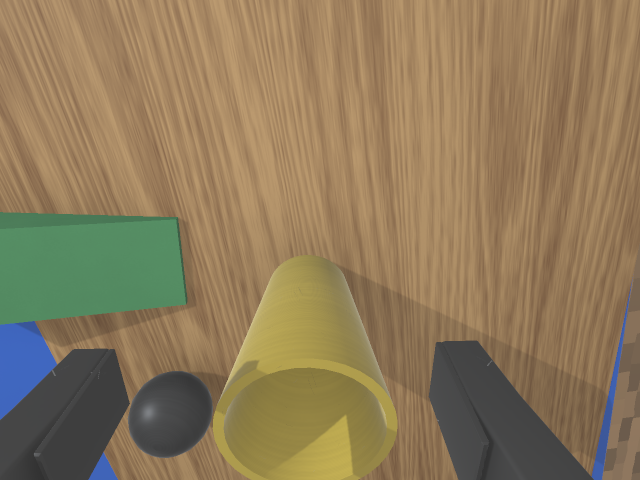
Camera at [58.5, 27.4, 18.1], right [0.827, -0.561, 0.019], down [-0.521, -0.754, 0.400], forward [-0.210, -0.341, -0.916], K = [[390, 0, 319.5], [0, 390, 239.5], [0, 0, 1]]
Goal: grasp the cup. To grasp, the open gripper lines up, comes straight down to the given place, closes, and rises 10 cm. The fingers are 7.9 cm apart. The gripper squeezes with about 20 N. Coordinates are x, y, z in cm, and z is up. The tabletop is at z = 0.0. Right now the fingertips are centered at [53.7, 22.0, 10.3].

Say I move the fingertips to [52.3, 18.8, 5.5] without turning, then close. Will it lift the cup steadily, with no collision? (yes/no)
yes

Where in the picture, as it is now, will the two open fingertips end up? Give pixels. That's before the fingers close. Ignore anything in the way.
[209, 357] and [404, 353]

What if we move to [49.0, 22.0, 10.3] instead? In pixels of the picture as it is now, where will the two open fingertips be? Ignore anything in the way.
[0, 452] and [282, 445]

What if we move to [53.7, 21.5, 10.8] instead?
[130, 405] and [447, 397]

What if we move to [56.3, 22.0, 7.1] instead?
[227, 267] and [476, 262]
